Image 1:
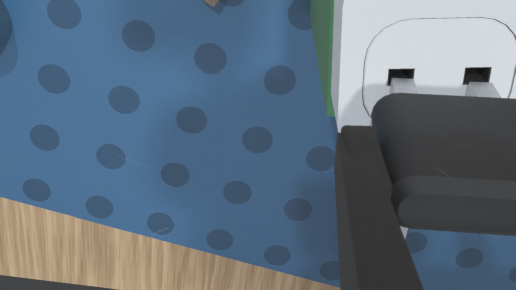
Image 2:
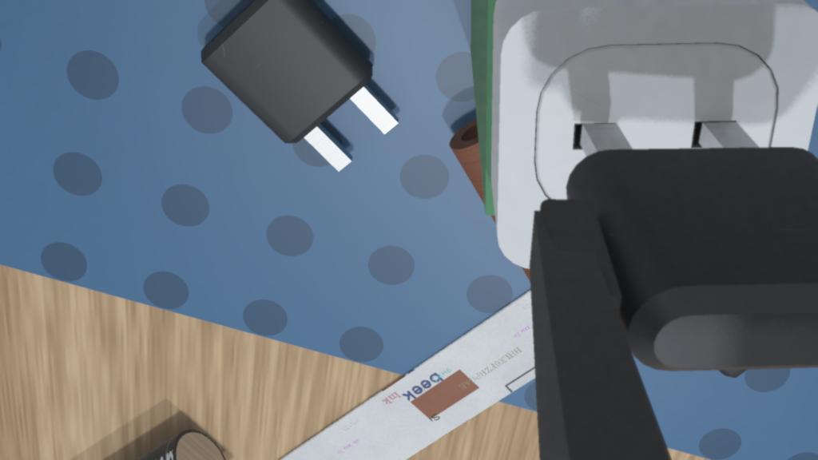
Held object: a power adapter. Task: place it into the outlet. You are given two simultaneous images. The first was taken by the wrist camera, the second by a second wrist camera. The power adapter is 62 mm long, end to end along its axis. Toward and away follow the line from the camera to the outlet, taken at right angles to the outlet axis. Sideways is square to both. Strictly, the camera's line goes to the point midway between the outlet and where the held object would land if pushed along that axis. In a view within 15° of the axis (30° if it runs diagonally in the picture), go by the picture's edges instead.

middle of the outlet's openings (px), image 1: (438, 76)
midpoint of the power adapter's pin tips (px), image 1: (440, 85)
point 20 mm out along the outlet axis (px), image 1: (457, 107)
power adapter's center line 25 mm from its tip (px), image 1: (456, 126)
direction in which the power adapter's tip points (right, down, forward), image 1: [0.11, -0.50, 0.86]
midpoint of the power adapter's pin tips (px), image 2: (657, 132)
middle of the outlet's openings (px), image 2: (653, 135)
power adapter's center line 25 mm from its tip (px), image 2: (702, 196)
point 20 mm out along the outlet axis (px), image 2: (678, 184)
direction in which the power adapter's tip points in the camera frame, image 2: [-0.05, -0.50, 0.86]
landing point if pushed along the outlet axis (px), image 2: (654, 126)
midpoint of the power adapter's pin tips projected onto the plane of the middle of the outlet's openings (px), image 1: (437, 82)

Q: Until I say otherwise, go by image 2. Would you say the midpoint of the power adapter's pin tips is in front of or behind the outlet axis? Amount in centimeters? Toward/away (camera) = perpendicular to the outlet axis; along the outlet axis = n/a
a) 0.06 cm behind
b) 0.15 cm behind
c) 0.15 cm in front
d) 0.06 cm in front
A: c

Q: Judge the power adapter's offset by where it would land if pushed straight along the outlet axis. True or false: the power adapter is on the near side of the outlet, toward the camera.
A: True

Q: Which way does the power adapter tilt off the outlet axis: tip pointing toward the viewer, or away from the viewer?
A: toward

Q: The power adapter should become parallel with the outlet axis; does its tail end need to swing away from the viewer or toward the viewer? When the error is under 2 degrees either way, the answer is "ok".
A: toward

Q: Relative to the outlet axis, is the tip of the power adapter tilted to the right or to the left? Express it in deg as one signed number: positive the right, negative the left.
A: -4

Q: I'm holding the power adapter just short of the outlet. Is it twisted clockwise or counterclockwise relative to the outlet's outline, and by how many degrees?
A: Clockwise, 2 degrees.

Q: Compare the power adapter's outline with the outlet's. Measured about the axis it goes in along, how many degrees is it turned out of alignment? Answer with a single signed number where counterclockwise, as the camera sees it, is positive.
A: -2 degrees
